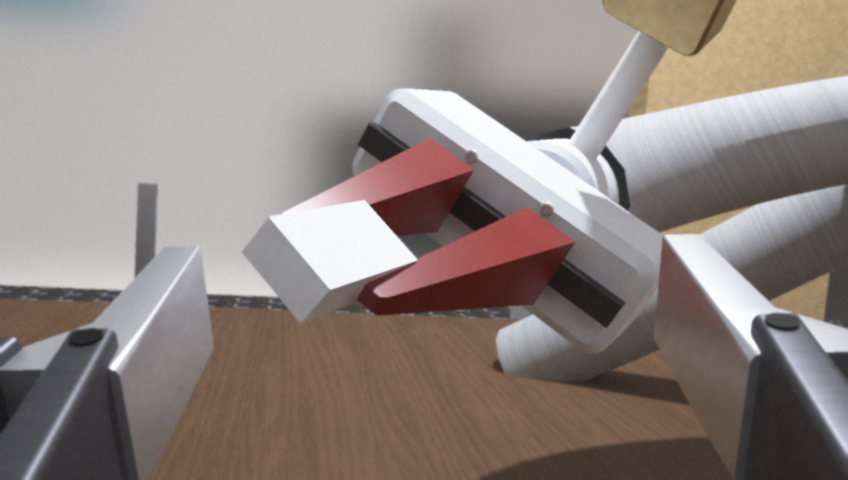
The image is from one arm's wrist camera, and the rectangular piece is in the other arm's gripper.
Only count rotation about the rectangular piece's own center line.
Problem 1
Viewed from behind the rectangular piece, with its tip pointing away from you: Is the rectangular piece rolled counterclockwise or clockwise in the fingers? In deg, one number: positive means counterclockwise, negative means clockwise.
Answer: 11.5
